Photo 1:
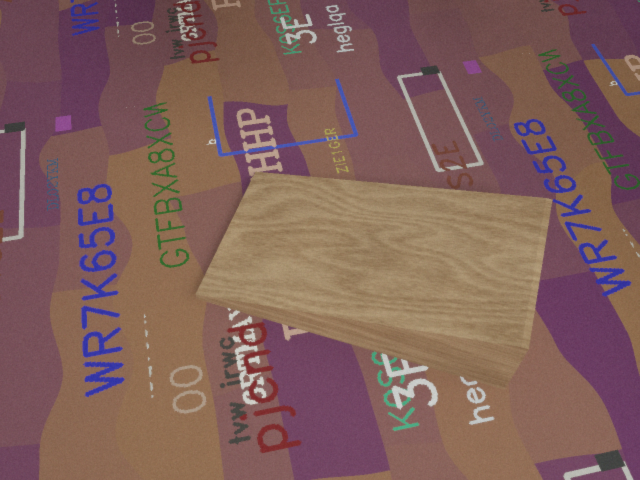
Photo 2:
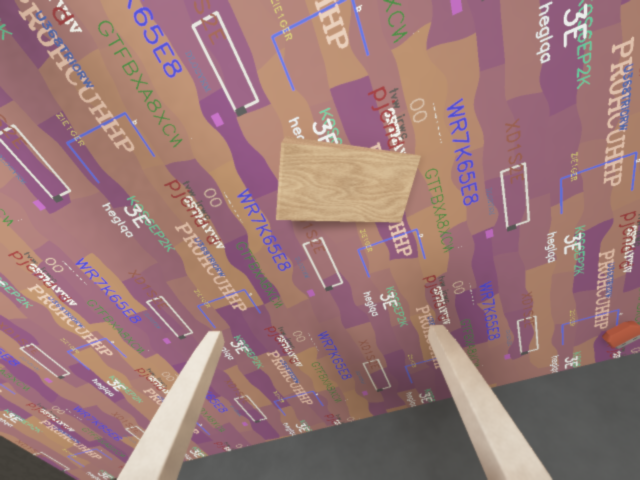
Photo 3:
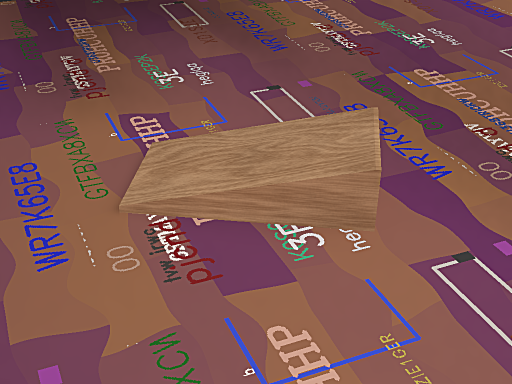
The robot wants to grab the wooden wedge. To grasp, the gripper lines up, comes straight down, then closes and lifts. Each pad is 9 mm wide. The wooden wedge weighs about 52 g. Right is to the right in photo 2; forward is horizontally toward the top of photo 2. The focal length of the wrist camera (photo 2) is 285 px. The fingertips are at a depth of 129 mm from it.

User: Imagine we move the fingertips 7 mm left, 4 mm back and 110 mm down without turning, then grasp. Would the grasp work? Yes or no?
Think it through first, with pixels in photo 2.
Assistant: Open fingertips: (256, 234) and (372, 230)
Their height above the table: 17 mm
Way in: clear.
Between the pads: nothing. They close 5 mm to the side of it.
Answer: No

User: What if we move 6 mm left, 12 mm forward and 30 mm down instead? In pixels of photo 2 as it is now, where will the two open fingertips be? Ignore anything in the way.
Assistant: (224, 275) and (402, 270)

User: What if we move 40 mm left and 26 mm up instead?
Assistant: (95, 389) and (344, 383)
